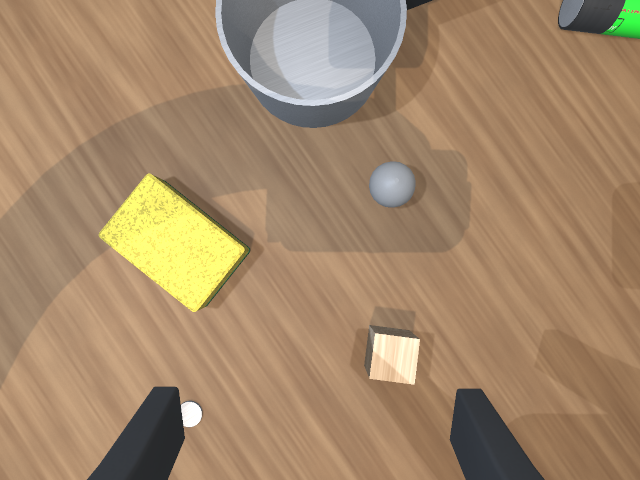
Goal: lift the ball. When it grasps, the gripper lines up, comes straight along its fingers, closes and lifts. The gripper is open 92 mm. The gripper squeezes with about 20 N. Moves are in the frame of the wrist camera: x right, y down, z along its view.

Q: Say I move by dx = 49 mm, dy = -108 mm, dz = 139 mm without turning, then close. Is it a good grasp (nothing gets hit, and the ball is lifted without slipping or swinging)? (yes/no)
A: yes
